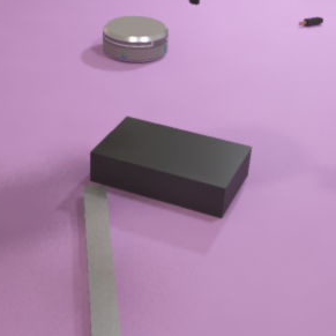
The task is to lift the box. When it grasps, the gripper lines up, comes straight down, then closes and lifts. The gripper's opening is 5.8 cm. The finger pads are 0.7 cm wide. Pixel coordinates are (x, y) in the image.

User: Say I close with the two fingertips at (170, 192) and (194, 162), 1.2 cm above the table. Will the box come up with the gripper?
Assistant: No
